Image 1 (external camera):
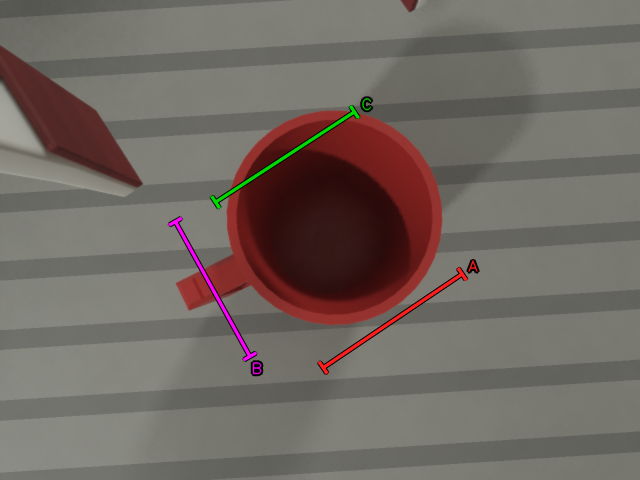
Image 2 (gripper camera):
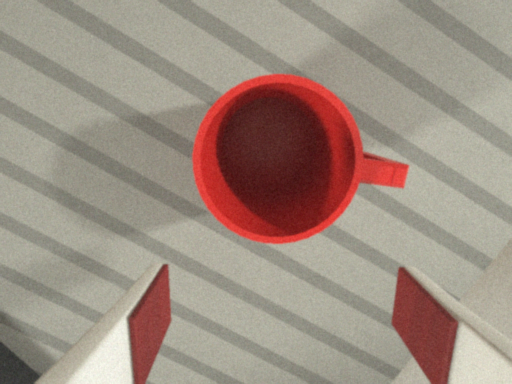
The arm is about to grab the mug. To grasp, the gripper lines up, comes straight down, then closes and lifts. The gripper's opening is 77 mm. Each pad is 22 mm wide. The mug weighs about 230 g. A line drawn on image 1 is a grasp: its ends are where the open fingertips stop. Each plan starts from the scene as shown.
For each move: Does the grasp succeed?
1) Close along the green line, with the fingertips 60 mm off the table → No.
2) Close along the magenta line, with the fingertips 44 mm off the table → Yes.
